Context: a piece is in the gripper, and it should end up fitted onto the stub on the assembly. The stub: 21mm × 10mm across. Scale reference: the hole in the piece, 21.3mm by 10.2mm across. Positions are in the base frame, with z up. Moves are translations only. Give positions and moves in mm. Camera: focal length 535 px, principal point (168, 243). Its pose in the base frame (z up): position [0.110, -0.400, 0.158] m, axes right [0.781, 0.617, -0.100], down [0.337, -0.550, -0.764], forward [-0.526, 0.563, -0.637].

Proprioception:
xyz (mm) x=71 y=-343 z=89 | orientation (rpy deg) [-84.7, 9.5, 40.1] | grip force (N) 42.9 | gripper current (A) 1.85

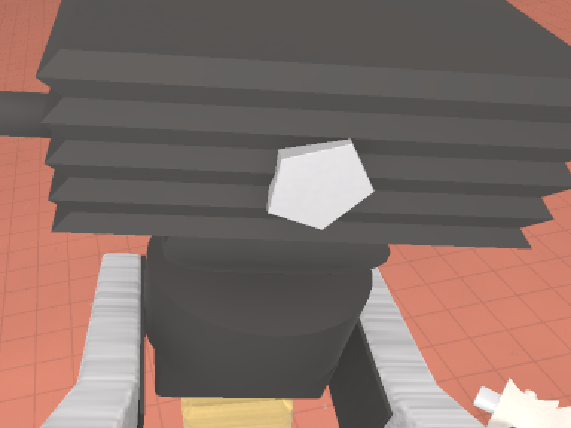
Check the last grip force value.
42.9 N

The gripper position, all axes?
x=71 y=-343 z=89
